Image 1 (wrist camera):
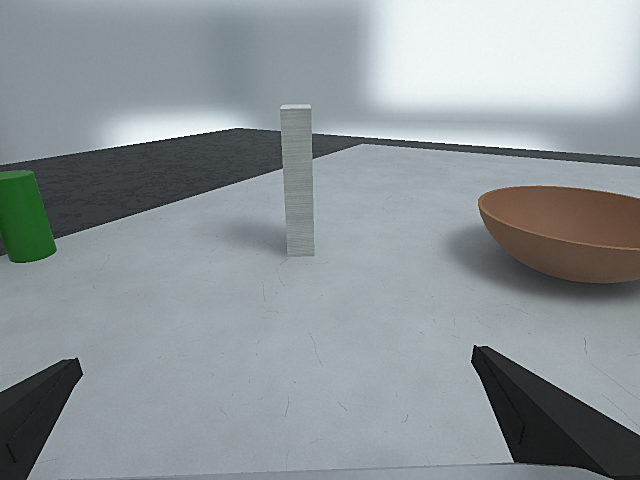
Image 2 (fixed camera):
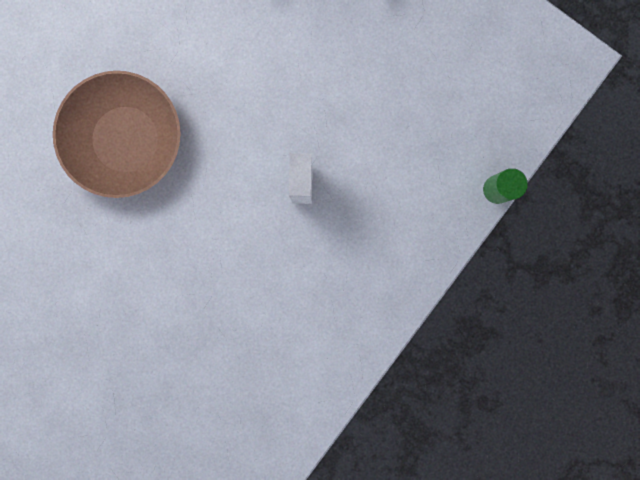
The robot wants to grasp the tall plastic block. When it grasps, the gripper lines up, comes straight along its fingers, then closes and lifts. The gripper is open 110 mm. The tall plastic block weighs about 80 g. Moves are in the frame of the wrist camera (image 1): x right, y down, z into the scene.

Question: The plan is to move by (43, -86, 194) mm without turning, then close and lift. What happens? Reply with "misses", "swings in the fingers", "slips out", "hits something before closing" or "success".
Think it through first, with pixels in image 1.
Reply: Open fingertips: (289, 174) and (430, 171)
Their height above the table: 57 mm
Way in: a finger hits the tall plastic block at (287, 187).
Answer: hits something before closing

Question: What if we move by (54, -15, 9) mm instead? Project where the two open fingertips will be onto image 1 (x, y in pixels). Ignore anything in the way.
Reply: (276, 307) and (635, 297)

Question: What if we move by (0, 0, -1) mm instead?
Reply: (79, 366) and (472, 354)
